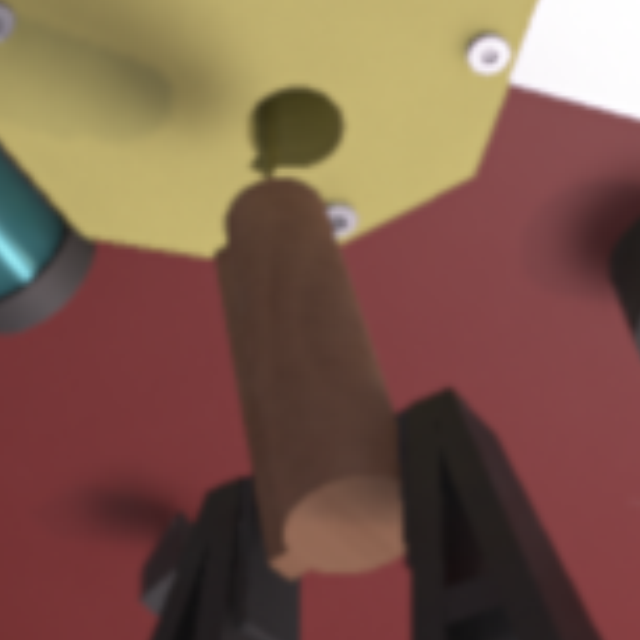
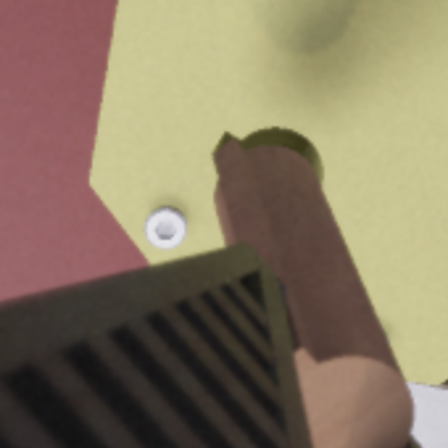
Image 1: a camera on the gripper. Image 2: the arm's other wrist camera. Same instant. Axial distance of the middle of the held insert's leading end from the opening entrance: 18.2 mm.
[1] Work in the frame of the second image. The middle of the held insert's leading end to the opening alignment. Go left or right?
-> Right
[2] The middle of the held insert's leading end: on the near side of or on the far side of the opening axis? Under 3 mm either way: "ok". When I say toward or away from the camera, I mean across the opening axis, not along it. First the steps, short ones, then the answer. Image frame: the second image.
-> The second image: tip at (267, 195), opening at (274, 175)
The first image: tip at (276, 221), opening at (295, 128)
Let g be the gap along the axis, d the offset away from the second image's camera, and s the offset to the right in the second image
s ≈ -1.4 mm
In the second image it looks 2.3 mm out along the axis: 0.32 g + 0.95 d + 0.01 s = 2.3
In the first image it looks 11.3 mm out along the axis: 0.55 g - 0.02 d - 0.84 s = 11.3
Solving: g = 18.3 mm, d = -3.7 mm
Answer: Near side
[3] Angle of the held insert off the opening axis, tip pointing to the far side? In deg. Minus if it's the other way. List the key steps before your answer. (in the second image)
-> Tip at (267, 195)
50 mm back along its center line: (342, 410)
If it were straight, that would be at (299, 371)
The difference has a component of 49.0 px to the far side
At about 9.8 px/mm, that's 49.0 / 9.8 = 5.0 mm
Its back end leans asin(5.0 / 50) = 6° that way, so its tip points to the near side
Answer: -6
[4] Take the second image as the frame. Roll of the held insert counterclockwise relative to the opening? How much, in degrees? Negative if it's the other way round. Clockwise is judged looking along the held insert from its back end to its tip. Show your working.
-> Across its tip, its midline runs from (226, 228) to (308, 162)
Matched to the opening, that would run from (238, 237) to (296, 152)
So it's rolled about 18° clockwise
Answer: -18
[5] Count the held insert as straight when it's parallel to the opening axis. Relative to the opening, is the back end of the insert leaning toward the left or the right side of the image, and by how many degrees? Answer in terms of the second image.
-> Toward the right side, 4 degrees
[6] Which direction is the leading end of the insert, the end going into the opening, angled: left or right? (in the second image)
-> left
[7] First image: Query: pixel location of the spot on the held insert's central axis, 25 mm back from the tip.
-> (308, 346)
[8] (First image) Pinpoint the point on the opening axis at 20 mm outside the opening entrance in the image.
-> (305, 217)
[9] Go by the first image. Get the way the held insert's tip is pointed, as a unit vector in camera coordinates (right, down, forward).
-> [-0.19, -0.46, 0.87]
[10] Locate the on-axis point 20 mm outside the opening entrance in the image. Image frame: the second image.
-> (284, 226)
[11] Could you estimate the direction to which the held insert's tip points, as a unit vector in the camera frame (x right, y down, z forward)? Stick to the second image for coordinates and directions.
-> [-0.14, -0.34, 0.93]
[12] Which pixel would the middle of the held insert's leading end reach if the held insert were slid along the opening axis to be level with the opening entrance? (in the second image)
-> (258, 151)
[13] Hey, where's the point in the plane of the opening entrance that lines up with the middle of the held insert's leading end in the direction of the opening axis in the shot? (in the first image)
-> (270, 140)
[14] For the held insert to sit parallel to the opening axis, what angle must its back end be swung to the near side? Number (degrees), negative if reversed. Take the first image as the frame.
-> -4
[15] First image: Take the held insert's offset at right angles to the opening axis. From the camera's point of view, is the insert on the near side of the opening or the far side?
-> The far side.
